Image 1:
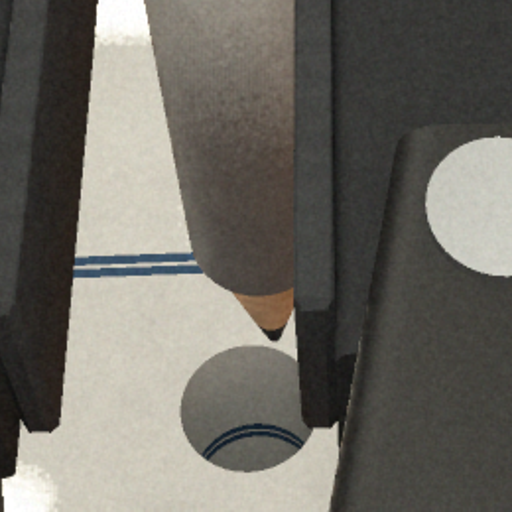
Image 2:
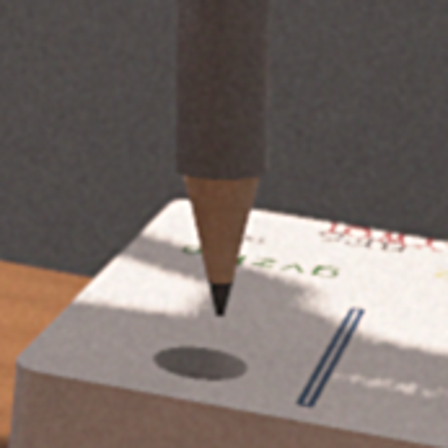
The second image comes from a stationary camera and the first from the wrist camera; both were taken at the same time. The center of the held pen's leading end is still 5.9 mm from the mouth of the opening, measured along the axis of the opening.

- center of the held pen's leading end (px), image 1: (274, 335)
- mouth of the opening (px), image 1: (249, 406)
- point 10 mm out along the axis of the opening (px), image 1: (242, 326)
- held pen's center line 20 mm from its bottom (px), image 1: (254, 182)
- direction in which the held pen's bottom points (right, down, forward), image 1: [0.03, 0.67, 0.74]
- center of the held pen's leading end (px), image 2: (220, 315)
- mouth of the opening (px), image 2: (200, 363)
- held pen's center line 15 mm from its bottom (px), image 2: (221, 164)
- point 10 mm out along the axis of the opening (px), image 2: (211, 267)
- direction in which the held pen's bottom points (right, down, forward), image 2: [-0.01, 0.96, 0.27]
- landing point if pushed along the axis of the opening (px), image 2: (213, 372)
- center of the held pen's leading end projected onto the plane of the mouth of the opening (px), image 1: (277, 382)
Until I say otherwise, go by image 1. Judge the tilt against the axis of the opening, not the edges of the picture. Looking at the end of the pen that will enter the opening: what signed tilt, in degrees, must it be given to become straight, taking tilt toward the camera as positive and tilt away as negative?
6.2°
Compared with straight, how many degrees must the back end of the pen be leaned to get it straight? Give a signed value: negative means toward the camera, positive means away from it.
+6.2°
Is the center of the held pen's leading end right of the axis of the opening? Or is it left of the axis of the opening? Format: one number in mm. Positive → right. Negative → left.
+2.1
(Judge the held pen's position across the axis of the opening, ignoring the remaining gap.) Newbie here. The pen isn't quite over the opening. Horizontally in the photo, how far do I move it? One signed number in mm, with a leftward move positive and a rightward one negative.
+2.1 mm
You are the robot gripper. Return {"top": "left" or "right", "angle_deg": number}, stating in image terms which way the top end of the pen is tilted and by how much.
{"top": "left", "angle_deg": 1.7}
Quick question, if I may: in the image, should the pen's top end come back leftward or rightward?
It should come back 1.7° rightward.
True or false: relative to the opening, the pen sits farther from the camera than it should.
True
